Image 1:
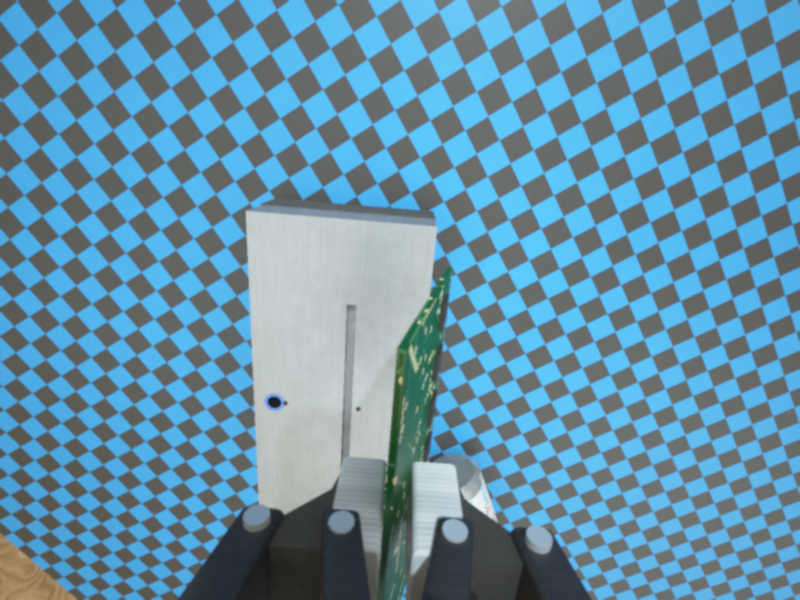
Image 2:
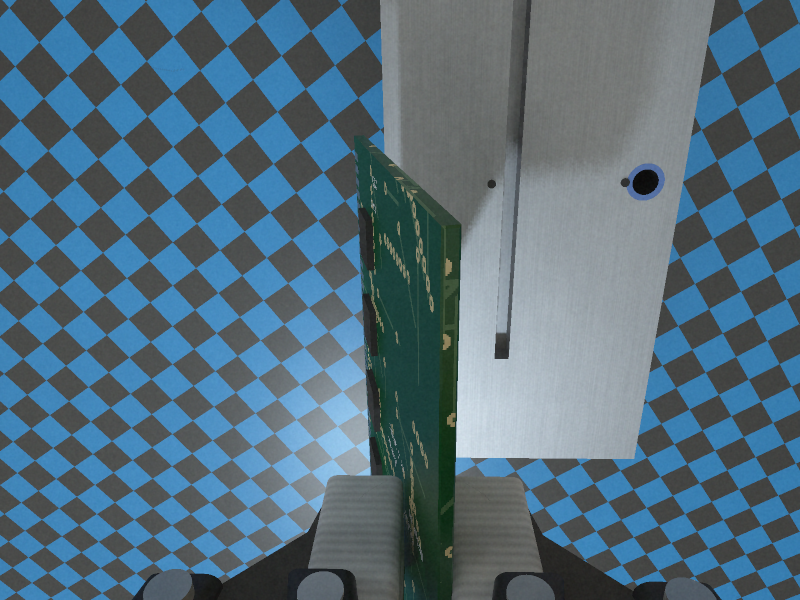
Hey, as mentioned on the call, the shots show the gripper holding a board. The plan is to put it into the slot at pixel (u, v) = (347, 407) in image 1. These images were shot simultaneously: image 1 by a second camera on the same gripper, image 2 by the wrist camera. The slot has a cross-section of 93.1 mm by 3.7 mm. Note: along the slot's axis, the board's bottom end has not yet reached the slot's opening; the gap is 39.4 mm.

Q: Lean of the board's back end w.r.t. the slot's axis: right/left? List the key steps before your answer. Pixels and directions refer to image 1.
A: Leading end at [432, 409]
50 mm back along its center line: [388, 544]
If it were straight, that would be at [446, 555]
The difference has a component of 57.6 px left
At about 5.01 px/mm, that's 57.6 / 5.01 = 11.5 mm
Its back end leans asin(11.5 / 50) = 13° that way, so its leading end points right
Answer: Left
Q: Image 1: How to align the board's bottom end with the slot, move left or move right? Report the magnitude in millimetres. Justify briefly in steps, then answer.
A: Leading end at [432, 409], slot at [347, 407]
Gap along the axis ≈ 39.4 mm
Pushed straight in, it lands at [427, 351]
Its miss has a component of 74.2 px right
Scale that way ≈ 2.44 px/mm
Offset = 74.2 / 2.44 = 30.4 mm
Answer: Left, 30.4 mm
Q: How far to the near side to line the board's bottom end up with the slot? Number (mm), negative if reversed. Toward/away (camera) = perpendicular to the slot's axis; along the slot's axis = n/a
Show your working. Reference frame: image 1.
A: Image 1: leading end at [432, 409], slot at [347, 407]
Image 2: leading end at [370, 379], slot at [511, 183]
Let g be the gap along the axis, d the offset away from image 1's camera, and s the offset to the right in image 1
s ≈ 30.4 mm
In image 1 it looks -5.2 mm out along the axis: 0.57 g + 0.81 d - 0.12 s = -5.2
In image 2 it looks 14.8 mm out along the axis: 0.25 g - 0.77 d - 0.59 s = 14.8
Solving: g = 39.5 mm, d = -29.7 mm
Answer: -29.7
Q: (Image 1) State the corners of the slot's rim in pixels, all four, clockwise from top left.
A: [346, 304], [356, 305], [347, 494], [339, 493]
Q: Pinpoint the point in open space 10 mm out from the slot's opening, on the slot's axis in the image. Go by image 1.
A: [343, 422]
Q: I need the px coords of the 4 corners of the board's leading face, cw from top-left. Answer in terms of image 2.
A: [354, 149], [364, 149], [381, 546], [374, 548]
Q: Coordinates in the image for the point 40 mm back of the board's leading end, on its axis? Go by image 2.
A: [415, 538]
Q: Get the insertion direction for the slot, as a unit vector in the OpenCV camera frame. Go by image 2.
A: [0.04, -0.39, 0.92]
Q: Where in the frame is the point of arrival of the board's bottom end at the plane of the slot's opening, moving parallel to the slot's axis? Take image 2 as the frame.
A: [383, 299]
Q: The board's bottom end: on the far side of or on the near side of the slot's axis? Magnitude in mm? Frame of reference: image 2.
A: Far side, 25.3 mm
